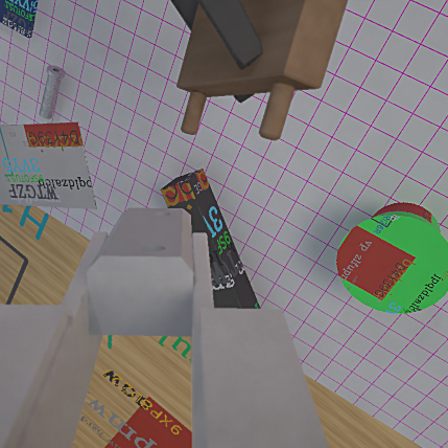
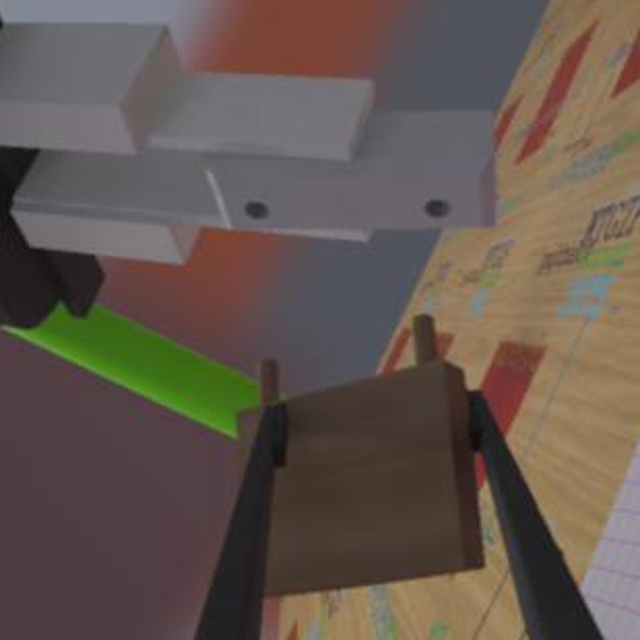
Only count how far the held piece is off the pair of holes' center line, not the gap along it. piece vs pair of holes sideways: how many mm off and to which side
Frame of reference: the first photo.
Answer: 15 mm, right

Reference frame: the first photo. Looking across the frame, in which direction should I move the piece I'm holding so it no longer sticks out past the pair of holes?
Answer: To the left.

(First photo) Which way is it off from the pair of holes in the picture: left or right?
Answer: Right

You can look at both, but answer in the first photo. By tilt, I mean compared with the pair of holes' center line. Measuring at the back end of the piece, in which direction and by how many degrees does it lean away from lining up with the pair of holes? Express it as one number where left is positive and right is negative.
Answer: -15°

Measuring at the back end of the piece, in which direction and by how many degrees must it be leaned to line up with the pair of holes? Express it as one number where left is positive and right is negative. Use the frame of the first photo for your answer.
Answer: +15°

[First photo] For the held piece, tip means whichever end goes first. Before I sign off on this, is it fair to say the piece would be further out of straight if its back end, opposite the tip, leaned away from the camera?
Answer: Yes

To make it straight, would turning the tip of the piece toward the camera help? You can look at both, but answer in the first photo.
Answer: No

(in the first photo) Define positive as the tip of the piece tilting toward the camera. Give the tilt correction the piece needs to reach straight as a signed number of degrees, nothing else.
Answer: -8
